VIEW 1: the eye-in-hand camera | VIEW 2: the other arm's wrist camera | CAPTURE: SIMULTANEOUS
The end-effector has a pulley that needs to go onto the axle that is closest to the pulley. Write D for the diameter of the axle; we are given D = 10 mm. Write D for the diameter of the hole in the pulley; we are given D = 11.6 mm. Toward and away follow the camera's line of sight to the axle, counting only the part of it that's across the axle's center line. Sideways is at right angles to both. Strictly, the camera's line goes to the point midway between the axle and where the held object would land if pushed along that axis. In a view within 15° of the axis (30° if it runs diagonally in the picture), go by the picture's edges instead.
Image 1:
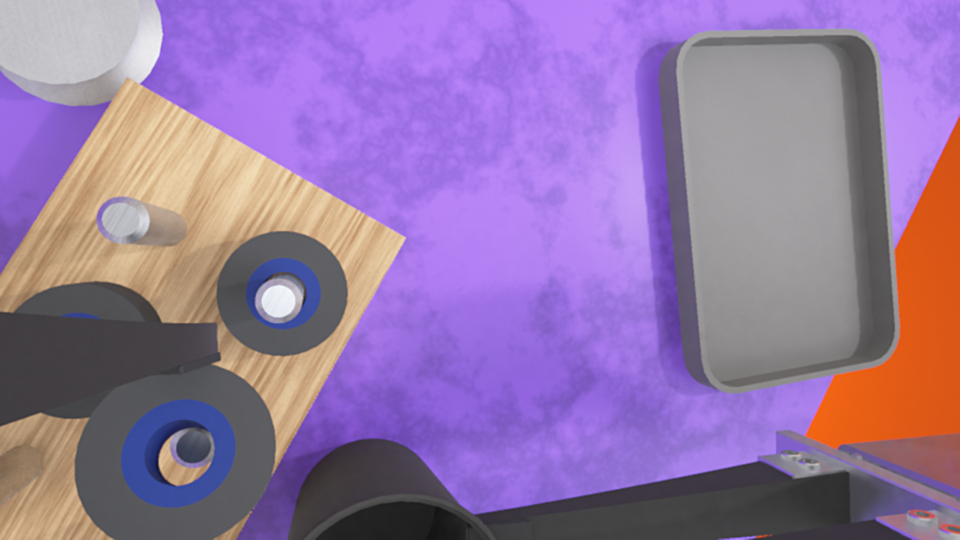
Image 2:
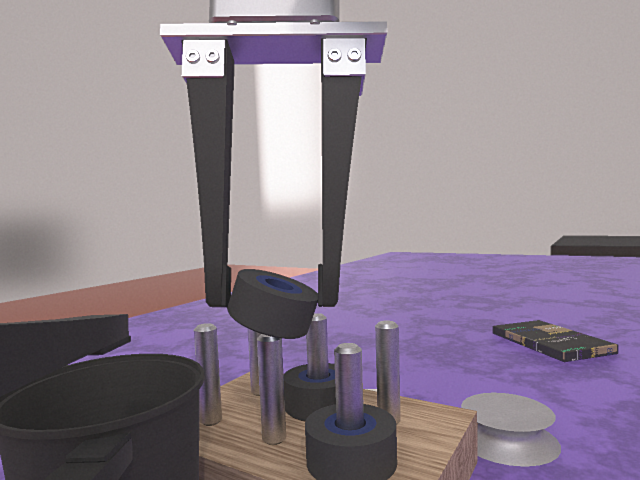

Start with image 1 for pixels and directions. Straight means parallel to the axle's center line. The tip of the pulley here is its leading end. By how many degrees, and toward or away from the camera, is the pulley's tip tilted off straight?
19 degrees, away from the camera.

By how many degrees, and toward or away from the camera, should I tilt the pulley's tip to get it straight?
19 degrees, toward the camera.

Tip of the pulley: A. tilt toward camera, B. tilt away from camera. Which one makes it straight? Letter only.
A
